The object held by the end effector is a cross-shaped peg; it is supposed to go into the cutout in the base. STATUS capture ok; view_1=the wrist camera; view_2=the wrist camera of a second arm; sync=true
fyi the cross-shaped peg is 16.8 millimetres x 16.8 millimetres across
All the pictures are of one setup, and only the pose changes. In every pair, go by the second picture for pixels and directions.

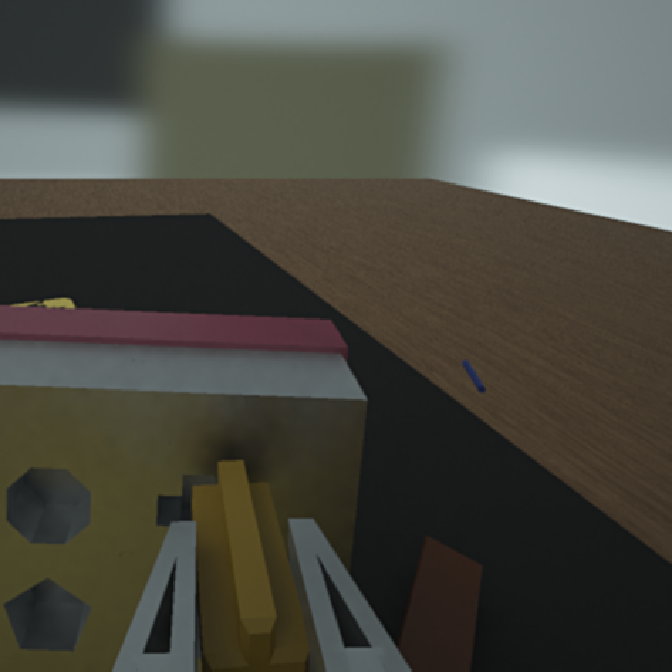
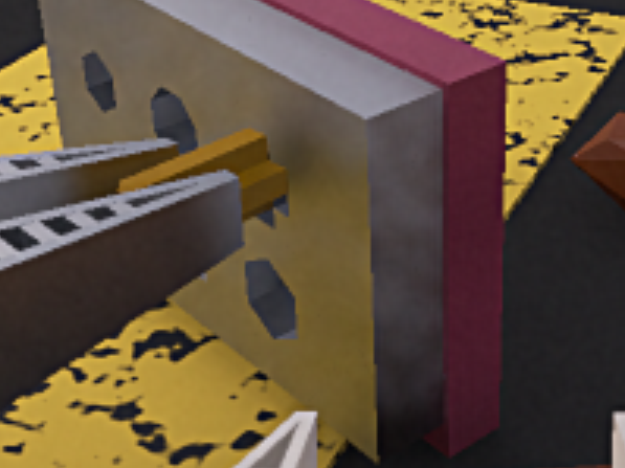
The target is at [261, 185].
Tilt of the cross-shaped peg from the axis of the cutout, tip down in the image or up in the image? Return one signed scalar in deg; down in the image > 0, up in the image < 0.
-2

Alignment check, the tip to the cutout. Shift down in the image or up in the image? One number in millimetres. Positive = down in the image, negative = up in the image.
3.5

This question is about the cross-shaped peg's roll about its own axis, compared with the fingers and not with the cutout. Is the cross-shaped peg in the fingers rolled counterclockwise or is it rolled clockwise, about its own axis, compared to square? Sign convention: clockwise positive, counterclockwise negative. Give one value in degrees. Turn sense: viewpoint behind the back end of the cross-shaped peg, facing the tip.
2

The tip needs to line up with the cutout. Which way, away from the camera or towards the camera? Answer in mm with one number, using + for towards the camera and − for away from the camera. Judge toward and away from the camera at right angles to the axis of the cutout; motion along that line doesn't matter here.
-10.3

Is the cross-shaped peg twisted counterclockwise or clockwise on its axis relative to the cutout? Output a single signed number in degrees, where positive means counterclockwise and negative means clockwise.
2

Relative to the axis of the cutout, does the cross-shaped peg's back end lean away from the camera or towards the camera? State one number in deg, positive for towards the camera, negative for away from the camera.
3
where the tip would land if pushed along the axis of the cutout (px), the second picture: [277, 161]

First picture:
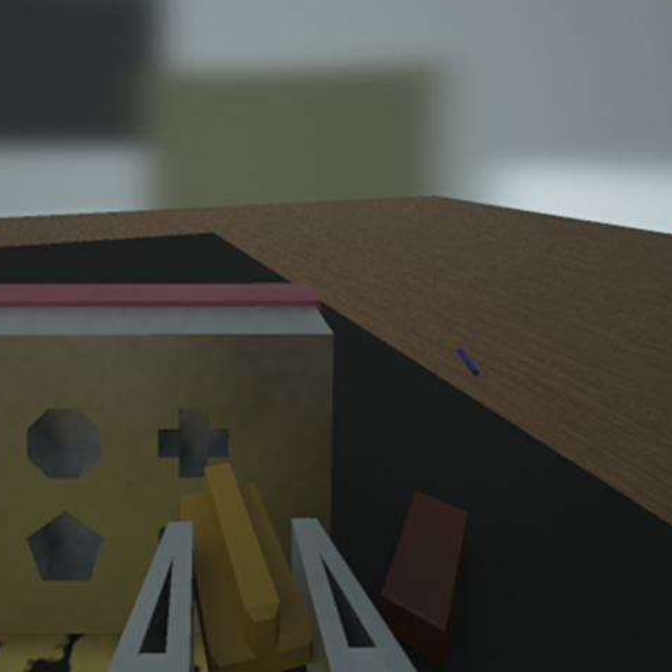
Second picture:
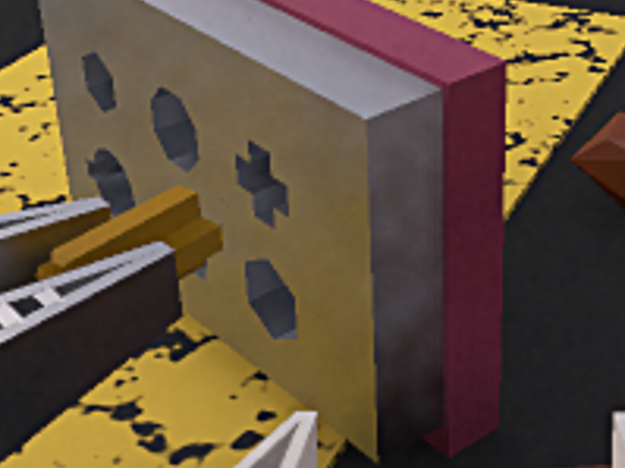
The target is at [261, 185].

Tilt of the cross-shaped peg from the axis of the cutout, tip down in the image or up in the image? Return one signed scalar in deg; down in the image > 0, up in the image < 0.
-6

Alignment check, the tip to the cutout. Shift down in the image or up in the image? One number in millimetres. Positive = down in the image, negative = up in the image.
-2.1

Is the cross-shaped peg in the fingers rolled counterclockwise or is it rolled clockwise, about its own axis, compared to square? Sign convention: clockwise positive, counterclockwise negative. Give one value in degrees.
0

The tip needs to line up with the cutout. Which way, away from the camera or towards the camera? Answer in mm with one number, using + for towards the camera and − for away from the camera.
-5.2

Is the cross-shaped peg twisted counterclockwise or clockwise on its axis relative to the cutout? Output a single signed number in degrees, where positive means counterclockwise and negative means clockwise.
1

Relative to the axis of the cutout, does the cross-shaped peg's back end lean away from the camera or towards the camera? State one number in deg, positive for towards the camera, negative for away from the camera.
9
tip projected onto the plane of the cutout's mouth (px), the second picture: [276, 189]

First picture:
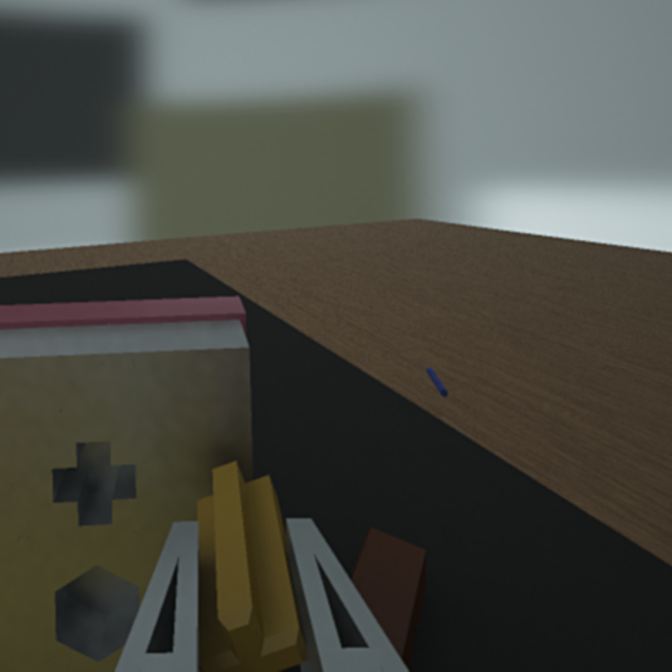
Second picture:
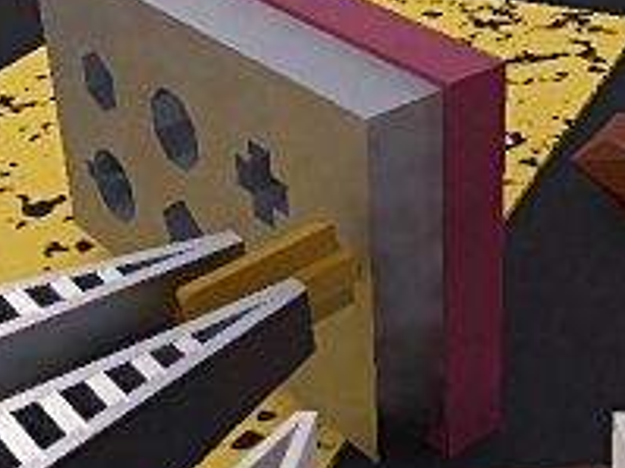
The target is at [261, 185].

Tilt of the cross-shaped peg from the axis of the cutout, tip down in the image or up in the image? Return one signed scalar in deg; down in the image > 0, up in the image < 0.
-2

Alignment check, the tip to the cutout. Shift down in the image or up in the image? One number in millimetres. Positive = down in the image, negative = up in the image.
-20.4

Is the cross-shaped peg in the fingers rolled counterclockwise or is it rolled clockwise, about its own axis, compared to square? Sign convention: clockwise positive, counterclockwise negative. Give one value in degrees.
-19

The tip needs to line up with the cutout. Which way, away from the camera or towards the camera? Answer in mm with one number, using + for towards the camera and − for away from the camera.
-25.6

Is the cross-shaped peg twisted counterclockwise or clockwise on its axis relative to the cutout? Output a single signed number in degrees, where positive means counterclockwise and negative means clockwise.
19

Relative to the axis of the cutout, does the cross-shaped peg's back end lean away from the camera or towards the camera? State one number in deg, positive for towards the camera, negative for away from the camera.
-4
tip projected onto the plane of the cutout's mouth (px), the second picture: [357, 250]

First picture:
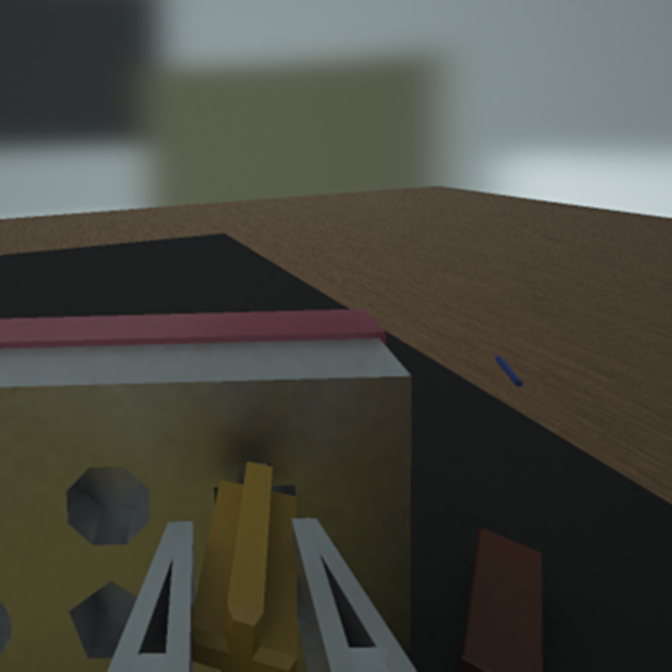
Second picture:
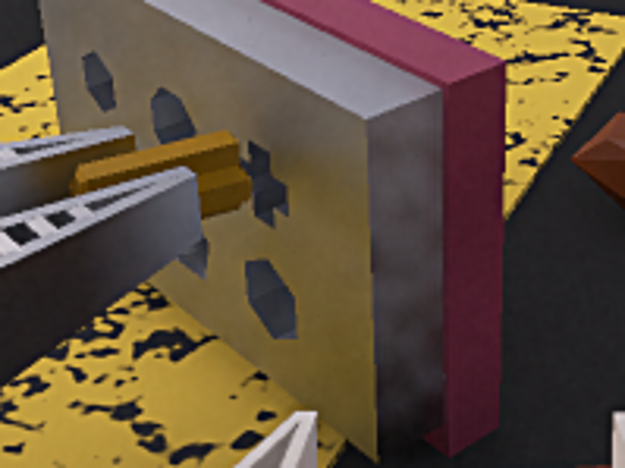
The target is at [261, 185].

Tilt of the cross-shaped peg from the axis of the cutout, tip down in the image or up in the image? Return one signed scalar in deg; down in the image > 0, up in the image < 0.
7

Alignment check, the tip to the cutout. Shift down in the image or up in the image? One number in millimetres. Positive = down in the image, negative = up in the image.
5.2

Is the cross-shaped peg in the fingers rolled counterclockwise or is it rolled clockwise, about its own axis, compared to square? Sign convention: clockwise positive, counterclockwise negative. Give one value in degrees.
6

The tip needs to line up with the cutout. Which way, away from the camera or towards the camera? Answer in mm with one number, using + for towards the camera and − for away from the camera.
-3.4

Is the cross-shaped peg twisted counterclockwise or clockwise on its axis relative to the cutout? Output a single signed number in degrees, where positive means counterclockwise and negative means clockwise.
-5

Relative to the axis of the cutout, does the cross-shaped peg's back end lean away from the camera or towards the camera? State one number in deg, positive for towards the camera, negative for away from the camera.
-10
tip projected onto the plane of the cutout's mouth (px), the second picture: [259, 160]

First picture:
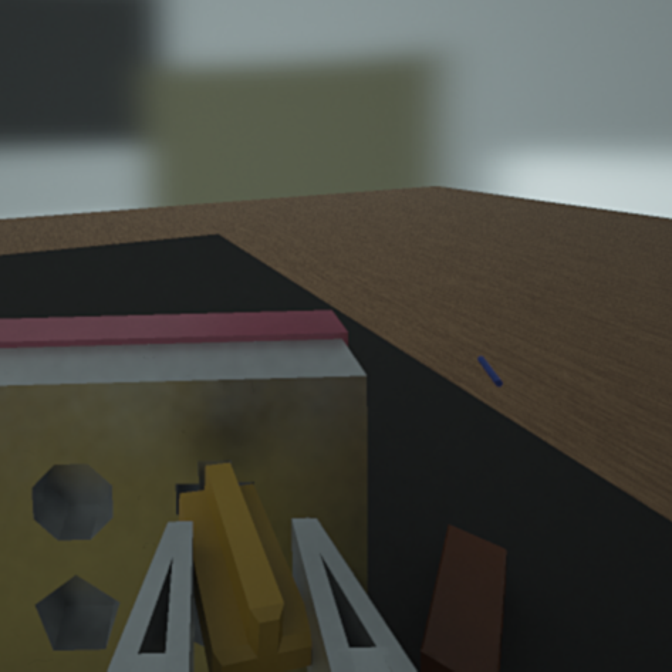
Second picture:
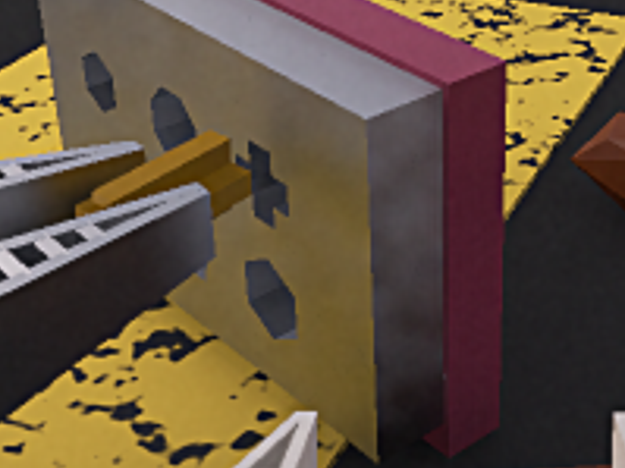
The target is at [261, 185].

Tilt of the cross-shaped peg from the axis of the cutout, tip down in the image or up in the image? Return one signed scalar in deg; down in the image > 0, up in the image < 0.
-7

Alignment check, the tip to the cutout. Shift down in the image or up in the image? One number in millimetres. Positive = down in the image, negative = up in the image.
6.4

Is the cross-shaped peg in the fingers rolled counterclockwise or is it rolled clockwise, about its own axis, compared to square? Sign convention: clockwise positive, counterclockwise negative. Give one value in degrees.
4

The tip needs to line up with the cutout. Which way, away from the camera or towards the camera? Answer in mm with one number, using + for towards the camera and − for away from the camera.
-4.1

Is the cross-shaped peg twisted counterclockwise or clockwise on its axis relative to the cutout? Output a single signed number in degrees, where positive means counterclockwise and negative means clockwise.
-4

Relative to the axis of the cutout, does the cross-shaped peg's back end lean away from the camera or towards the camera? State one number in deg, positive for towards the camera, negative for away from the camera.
10
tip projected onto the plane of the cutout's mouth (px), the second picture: [258, 154]
